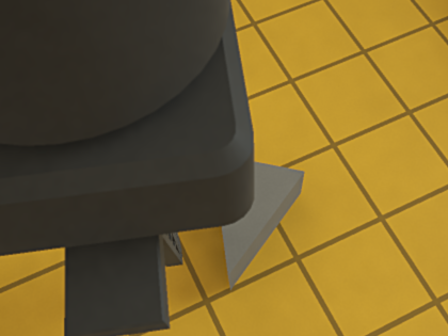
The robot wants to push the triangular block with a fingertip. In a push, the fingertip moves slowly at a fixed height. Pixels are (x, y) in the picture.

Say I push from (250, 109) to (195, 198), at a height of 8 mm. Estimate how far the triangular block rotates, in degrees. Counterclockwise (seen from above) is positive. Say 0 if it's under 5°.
44
